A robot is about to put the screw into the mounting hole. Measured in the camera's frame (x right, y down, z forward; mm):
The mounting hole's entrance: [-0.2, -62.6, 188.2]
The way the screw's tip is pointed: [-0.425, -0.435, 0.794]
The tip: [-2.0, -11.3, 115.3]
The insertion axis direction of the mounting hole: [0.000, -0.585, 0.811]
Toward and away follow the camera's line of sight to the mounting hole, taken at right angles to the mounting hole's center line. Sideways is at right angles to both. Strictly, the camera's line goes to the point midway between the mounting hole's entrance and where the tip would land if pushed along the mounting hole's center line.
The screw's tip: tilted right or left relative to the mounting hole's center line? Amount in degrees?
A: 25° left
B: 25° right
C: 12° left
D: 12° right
A
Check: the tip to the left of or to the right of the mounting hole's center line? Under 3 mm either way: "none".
none
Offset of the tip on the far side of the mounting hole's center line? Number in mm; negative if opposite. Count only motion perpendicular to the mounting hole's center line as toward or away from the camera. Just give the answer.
-1.0
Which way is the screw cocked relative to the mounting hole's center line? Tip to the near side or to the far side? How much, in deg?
Far side, 8°
